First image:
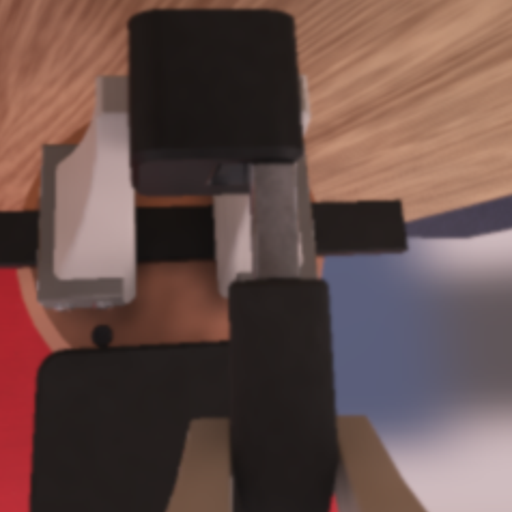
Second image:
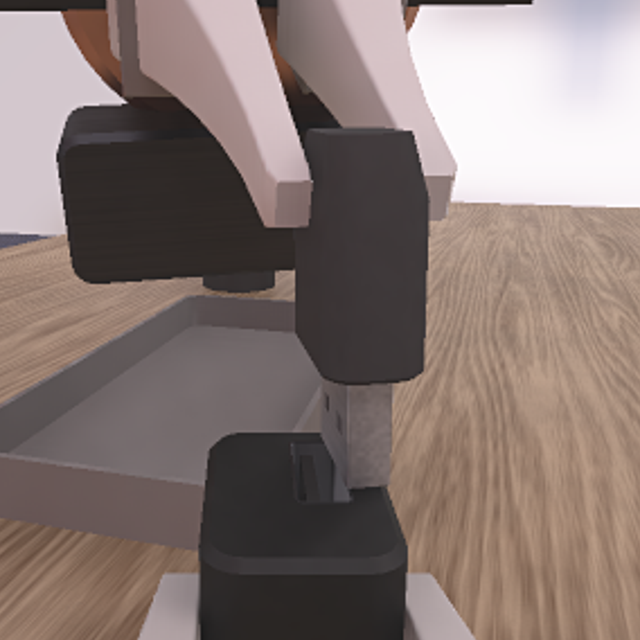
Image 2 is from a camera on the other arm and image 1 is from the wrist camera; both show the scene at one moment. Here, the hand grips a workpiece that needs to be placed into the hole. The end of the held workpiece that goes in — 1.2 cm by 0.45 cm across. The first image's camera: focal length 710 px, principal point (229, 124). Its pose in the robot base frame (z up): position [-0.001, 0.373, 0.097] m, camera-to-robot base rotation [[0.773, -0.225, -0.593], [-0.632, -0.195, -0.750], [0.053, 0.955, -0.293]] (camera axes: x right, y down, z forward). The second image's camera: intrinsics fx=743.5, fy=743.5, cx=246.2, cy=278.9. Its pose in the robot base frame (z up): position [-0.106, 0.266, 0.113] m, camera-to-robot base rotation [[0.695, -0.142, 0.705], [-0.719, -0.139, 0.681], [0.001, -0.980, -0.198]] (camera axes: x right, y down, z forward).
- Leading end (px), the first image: (270, 173)
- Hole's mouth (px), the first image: (234, 174)
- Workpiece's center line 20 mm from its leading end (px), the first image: (277, 361)
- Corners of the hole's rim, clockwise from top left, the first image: (218, 164), (266, 162), (248, 183), (207, 184)
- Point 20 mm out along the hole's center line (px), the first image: (243, 359)
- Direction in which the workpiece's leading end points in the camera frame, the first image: [-0.02, -0.97, 0.26]
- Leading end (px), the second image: (353, 460)
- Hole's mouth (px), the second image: (318, 470)
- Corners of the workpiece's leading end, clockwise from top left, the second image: (320, 437), (359, 434), (391, 487), (347, 491)
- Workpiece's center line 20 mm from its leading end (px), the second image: (355, 277)
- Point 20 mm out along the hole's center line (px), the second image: (323, 284)
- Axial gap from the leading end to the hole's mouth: 0 mm
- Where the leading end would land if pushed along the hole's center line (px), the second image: (353, 462)
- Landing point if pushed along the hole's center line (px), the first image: (270, 171)
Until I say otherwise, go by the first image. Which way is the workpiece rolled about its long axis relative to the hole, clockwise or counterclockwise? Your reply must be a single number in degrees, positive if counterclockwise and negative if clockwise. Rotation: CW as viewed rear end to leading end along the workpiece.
+7
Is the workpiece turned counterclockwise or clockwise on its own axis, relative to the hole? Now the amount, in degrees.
7° counterclockwise
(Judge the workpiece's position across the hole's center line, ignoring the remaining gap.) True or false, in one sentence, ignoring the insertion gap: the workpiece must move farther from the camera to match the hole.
True, it must move farther from the camera.
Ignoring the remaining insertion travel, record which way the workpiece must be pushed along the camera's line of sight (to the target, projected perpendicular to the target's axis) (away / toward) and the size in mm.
Away, 1 mm
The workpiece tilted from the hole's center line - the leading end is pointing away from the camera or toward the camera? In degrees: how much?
1° away
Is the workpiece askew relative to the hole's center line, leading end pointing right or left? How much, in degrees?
1° right
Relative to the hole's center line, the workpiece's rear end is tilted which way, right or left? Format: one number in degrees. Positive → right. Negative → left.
-1
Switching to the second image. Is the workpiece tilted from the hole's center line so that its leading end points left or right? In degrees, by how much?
1° right
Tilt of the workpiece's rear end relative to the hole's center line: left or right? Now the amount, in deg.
1° left
